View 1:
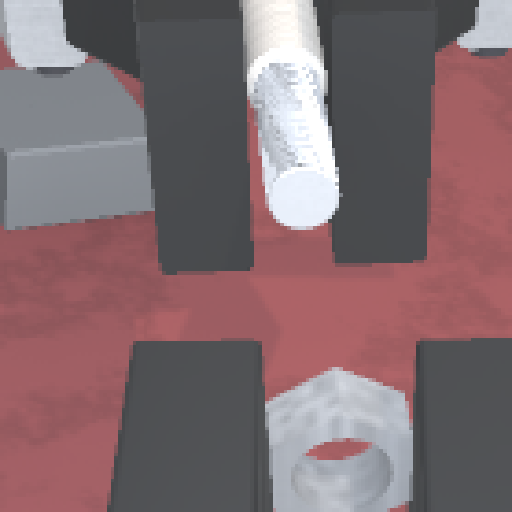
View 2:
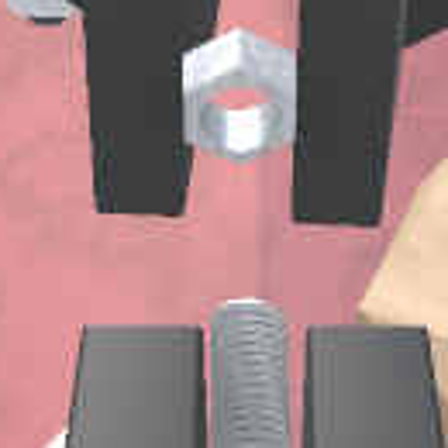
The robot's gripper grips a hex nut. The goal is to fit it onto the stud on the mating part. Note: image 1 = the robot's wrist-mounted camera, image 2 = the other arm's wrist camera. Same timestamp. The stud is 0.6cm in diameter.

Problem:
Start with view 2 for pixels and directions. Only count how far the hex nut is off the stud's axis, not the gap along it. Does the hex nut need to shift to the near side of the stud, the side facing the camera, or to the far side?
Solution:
near
